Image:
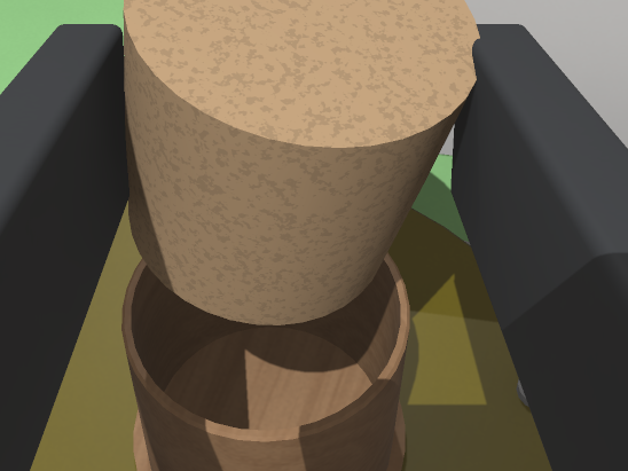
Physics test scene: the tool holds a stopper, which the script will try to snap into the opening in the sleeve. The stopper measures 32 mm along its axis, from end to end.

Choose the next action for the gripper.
Tilt the stopper's top 10 degrees left, pivoting on its leading end. Shift the stopper 4 mm closer to the camera. Then guide it straight in.
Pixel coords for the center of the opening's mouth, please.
(265, 306)
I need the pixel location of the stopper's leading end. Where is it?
(259, 214)
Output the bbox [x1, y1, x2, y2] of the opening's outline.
[131, 202, 399, 429]
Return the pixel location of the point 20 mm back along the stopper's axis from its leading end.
(286, 97)
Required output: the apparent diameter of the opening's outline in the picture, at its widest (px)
269
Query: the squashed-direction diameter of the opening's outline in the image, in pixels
227
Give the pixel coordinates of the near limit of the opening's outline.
(270, 430)
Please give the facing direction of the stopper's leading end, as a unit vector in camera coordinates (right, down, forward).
[-0.17, 0.69, 0.71]
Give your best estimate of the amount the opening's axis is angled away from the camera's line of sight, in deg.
34
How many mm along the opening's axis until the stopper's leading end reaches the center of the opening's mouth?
13 mm
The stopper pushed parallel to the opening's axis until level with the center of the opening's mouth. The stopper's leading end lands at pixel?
(262, 279)
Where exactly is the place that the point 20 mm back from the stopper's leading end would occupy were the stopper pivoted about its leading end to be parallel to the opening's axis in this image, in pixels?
(255, 97)
